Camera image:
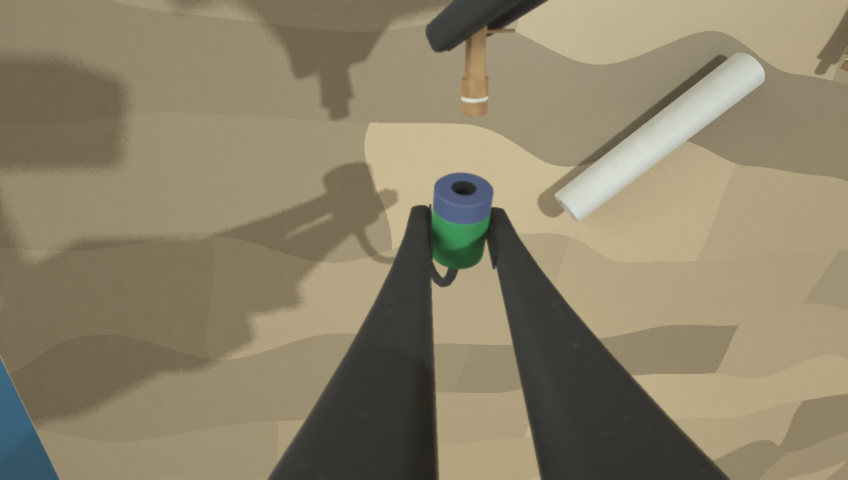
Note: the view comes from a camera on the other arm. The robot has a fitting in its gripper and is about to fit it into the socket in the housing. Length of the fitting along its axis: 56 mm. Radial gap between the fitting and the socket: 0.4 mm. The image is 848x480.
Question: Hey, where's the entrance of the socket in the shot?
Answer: (463, 188)

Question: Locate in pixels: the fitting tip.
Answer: (474, 112)

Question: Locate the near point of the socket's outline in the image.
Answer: (463, 195)

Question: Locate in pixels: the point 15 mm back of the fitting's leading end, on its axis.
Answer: (475, 47)

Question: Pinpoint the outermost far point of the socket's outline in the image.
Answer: (464, 181)

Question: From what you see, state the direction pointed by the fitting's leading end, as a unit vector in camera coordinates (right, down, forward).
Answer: [0.04, 0.85, 0.53]

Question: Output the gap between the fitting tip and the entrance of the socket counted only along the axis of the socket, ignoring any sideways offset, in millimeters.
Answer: 21.4 mm

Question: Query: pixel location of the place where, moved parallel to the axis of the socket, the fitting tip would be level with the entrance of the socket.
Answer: (465, 185)

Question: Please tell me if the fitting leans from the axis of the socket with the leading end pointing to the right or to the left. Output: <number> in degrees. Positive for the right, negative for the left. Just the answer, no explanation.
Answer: 5.8

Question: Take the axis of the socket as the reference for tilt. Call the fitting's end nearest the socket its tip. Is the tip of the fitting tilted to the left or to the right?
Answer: The tip is tilted to the right.

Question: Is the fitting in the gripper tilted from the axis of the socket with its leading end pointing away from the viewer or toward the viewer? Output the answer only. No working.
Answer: Toward

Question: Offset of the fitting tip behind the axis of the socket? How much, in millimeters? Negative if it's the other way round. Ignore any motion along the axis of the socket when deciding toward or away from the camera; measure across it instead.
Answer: 1.6

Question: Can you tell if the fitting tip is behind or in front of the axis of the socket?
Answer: Behind
